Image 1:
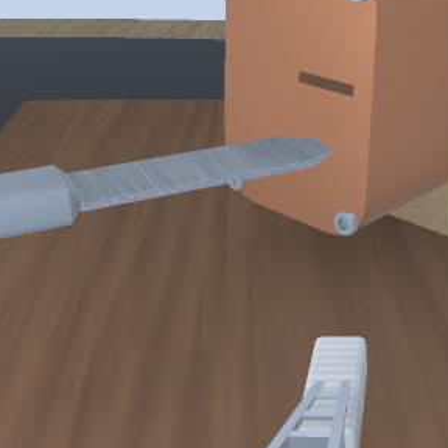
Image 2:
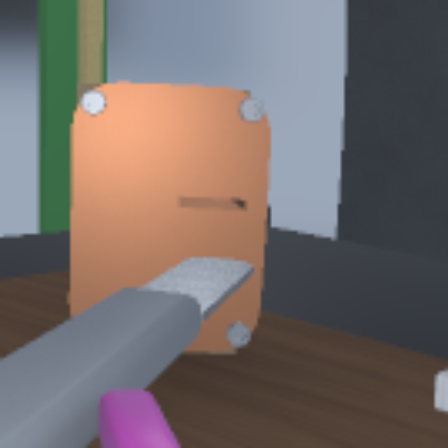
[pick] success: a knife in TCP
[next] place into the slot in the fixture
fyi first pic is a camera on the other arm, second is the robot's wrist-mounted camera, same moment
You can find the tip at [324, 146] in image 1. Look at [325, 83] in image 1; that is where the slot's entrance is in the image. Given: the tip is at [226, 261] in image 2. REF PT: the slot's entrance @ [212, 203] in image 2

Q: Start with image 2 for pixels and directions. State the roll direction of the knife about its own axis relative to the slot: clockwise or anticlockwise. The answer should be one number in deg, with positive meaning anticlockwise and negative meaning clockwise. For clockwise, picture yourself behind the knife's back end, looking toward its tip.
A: 0
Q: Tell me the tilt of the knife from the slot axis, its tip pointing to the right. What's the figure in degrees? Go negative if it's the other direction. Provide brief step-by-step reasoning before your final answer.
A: Tip at [226, 261]
50 mm back along its center line: [178, 298]
If it were straight, that would be at [256, 303]
The difference has a component of 76.9 px to the left
At about 4.8 px/mm, that's 76.9 / 4.8 = 16.0 mm
Its back end leans asin(16.0 / 50) = 19° that way, so its tip points to the right
Answer: 19
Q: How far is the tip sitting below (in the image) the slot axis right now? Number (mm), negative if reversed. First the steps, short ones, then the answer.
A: Tip at [226, 261], slot at [212, 203]
Gap along the axis ≈ 4.3 mm
Pushed straight in, it lands at [224, 258]
Its miss has a component of 53.9 px toward the bottom of the picture
Scale that way ≈ 3.72 px/mm
Offset = 53.9 / 3.72 = 14.5 mm
Answer: 14.5
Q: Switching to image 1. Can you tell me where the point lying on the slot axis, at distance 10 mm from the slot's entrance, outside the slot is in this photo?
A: [298, 91]
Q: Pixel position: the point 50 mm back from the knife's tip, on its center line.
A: [130, 181]
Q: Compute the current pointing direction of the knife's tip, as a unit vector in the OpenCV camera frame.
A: [0.82, -0.16, 0.54]
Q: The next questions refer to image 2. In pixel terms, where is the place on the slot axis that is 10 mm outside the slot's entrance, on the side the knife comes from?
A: [216, 207]
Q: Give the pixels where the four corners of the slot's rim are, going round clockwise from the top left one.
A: [178, 196], [246, 200], [245, 211], [178, 207]
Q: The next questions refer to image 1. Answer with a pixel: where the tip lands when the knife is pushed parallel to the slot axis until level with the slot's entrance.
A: [335, 142]
